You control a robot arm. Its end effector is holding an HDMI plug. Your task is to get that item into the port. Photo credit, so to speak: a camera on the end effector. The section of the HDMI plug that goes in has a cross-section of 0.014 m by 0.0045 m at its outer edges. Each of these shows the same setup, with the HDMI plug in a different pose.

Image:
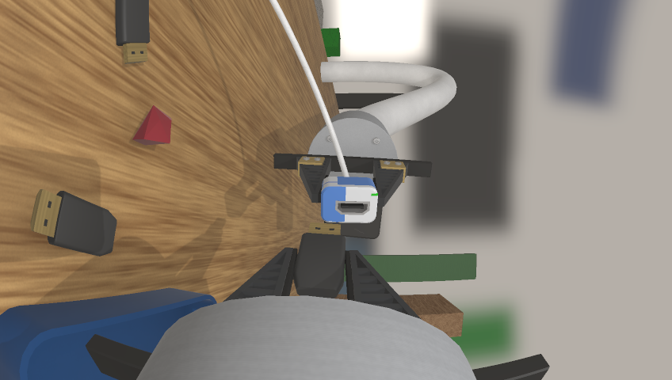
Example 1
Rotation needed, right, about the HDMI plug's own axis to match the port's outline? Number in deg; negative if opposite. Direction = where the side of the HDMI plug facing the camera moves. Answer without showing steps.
-1

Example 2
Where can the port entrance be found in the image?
[352, 208]

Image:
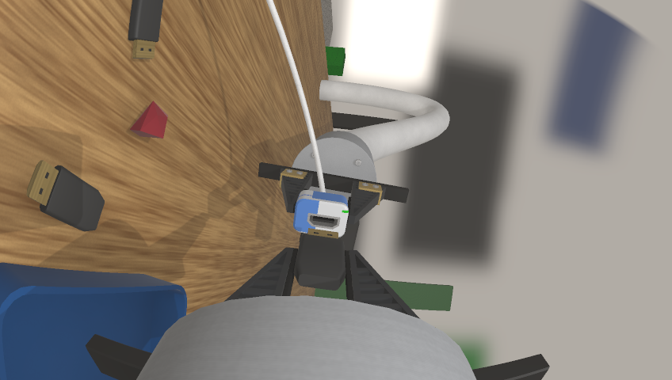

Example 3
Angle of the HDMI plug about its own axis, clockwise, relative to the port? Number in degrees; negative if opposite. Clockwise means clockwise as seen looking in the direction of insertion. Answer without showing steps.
0

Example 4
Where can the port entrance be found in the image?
[323, 221]
